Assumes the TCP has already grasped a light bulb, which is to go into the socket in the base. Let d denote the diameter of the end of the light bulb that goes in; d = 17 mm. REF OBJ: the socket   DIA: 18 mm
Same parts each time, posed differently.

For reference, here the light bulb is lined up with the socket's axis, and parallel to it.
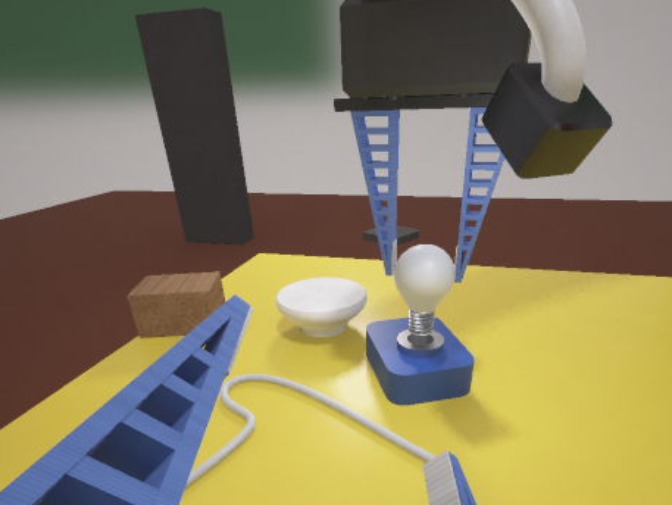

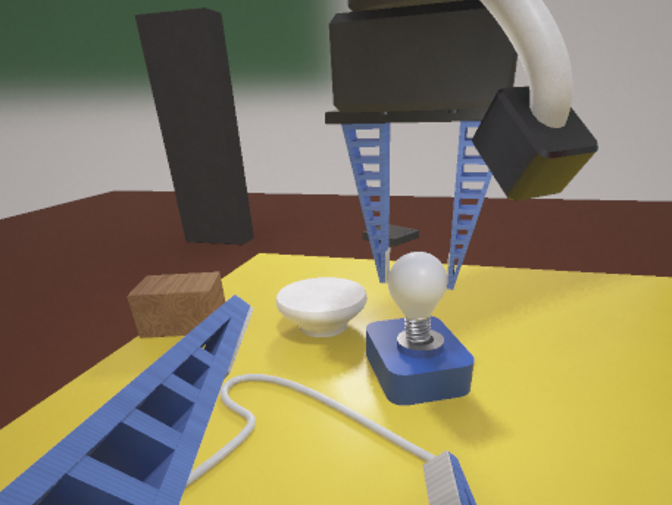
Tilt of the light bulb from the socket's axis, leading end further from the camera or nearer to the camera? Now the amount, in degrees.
4 degrees nearer
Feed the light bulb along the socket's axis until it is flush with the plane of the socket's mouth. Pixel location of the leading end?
(417,338)

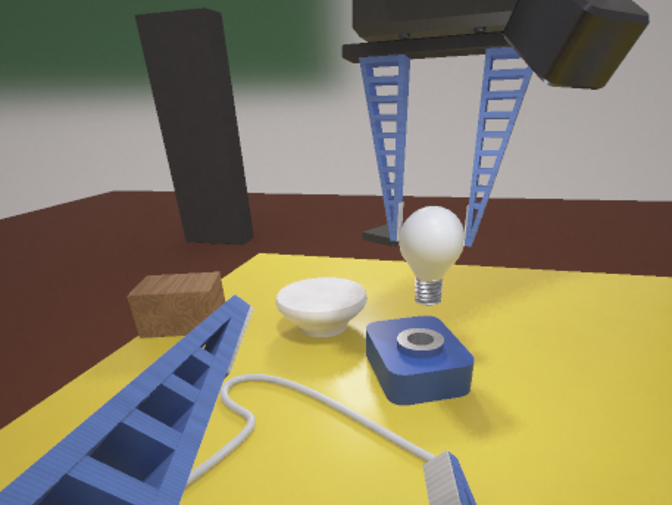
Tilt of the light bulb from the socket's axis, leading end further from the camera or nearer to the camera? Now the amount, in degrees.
3 degrees further
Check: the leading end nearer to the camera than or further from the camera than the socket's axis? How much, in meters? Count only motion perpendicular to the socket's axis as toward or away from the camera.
0.0036 m nearer
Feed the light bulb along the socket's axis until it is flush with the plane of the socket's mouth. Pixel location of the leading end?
(425,341)

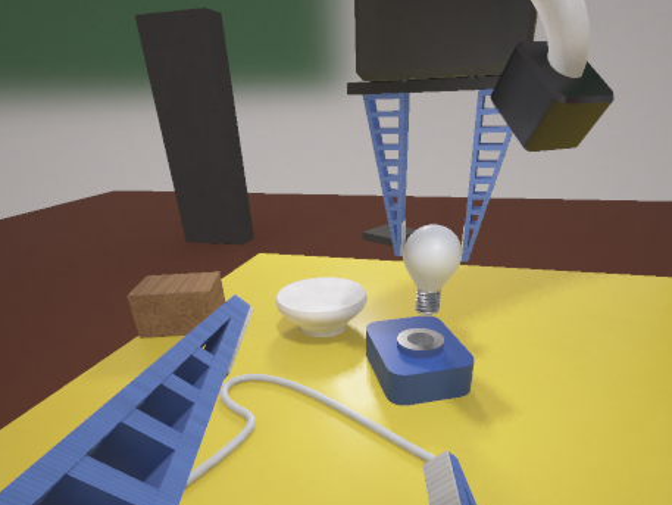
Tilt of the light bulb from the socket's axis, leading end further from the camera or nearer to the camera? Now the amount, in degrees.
2 degrees nearer
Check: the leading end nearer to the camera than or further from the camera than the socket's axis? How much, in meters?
0.0161 m further
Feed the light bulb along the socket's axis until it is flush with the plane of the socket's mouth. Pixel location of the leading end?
(425,328)

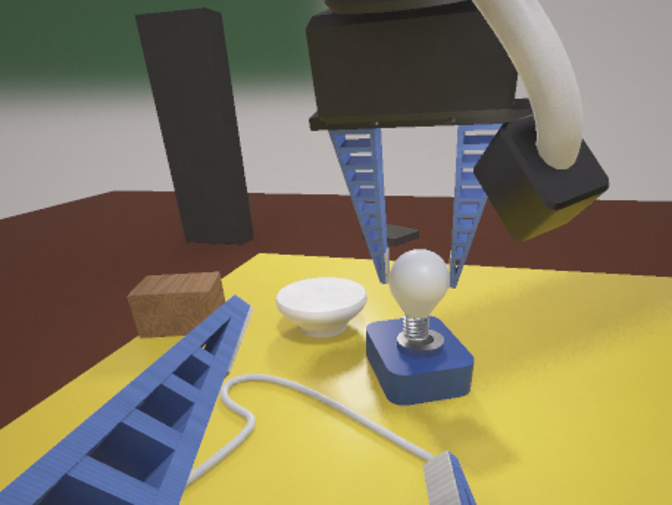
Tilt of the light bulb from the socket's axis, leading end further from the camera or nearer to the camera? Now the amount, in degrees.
0 degrees
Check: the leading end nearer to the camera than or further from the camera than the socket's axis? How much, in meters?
0.0025 m nearer
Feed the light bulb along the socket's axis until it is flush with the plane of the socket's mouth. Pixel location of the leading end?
(415,340)

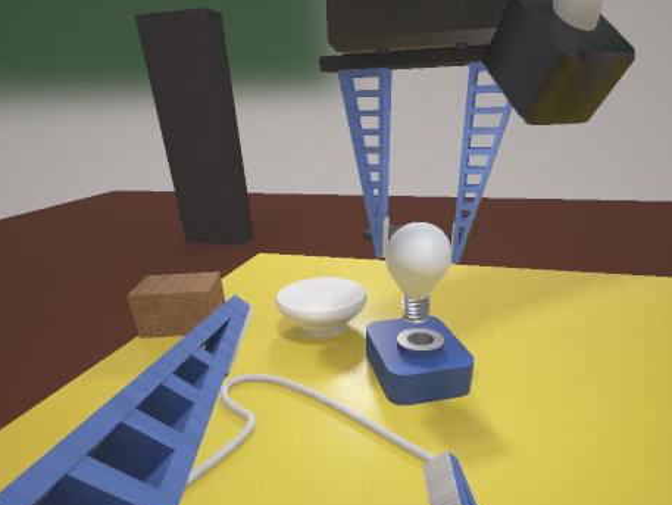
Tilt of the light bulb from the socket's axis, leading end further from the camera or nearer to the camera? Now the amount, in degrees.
2 degrees further
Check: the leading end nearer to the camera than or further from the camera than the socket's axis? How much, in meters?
0.0160 m nearer
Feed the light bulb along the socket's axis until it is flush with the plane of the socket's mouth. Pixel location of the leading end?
(414,350)

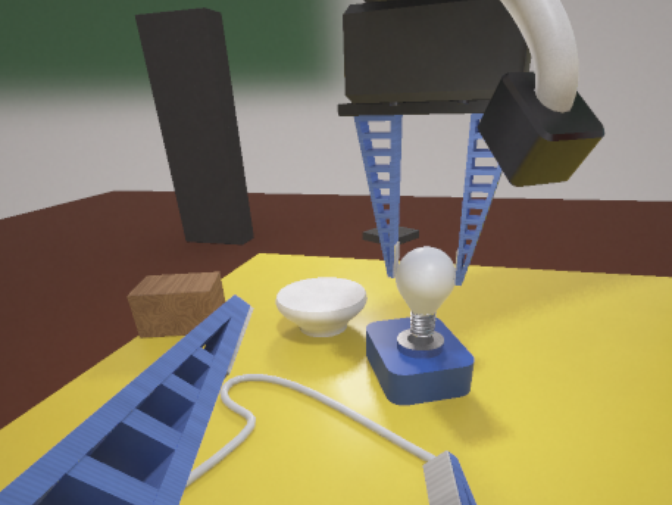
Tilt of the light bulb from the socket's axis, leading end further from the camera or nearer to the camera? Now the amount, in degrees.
0 degrees
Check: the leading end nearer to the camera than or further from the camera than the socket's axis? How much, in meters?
0.0027 m further
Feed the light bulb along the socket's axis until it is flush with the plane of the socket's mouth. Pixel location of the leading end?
(421,336)

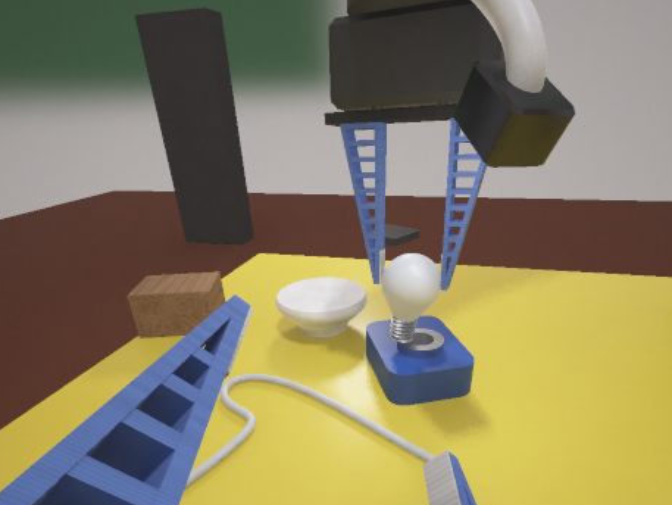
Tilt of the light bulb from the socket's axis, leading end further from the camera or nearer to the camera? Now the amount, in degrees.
1 degree further
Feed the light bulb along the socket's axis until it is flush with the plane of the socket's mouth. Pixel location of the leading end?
(400,338)
